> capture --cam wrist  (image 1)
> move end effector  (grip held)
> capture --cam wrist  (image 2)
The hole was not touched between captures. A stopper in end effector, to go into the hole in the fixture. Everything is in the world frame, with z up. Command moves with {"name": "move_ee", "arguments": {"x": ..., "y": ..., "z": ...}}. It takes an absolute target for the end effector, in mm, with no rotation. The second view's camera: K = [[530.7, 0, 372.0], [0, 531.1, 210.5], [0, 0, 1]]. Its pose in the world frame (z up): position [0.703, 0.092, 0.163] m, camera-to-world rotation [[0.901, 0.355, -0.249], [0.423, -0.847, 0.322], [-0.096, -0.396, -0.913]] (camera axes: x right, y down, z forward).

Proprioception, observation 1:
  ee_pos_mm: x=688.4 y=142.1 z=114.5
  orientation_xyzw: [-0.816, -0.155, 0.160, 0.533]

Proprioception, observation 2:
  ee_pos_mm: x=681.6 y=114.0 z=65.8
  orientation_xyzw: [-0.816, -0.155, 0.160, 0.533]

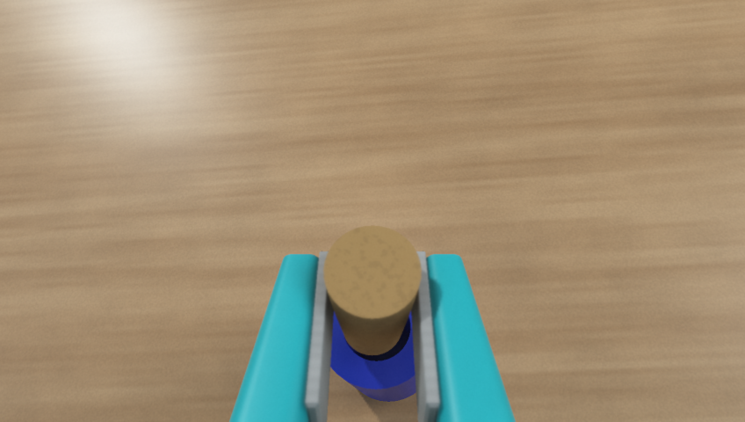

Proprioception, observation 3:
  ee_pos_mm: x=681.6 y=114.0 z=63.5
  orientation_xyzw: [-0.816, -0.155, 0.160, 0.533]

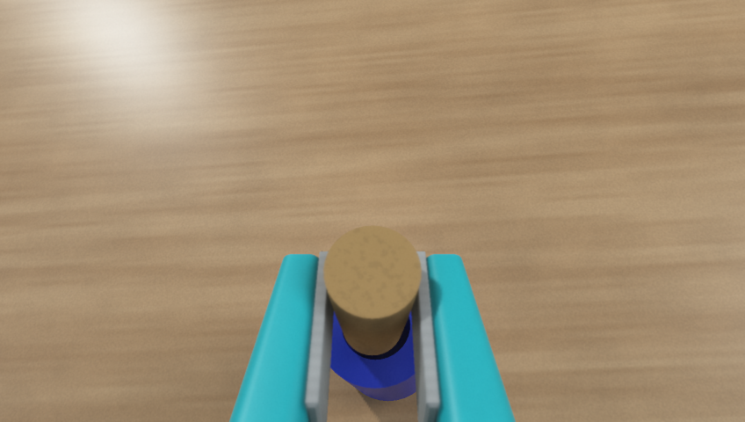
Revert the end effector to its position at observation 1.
{"name": "move_ee", "arguments": {"x": 688.4, "y": 142.1, "z": 114.5}}
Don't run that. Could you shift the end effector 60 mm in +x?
{"name": "move_ee", "arguments": {"x": 741.6, "y": 114.0, "z": 63.5}}
